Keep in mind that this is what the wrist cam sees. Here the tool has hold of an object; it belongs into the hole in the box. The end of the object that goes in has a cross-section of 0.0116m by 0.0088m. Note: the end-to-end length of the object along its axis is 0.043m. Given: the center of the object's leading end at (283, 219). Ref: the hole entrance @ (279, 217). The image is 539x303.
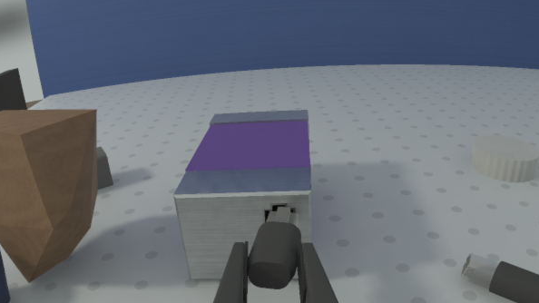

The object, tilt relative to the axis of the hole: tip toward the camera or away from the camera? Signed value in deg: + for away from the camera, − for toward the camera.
6

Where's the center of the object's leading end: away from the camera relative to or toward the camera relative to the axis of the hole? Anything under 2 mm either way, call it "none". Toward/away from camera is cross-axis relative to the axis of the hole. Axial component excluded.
none

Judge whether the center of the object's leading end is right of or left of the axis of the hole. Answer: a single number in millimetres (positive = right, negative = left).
2.0

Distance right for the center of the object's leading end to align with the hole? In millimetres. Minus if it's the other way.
-2.0
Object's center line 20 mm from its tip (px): (278, 242)
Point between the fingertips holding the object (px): (272, 252)
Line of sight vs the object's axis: 26°
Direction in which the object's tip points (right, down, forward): [0.16, -0.39, 0.91]
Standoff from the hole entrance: 1.8 mm
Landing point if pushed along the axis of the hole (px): (284, 216)
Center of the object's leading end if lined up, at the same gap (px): (278, 219)
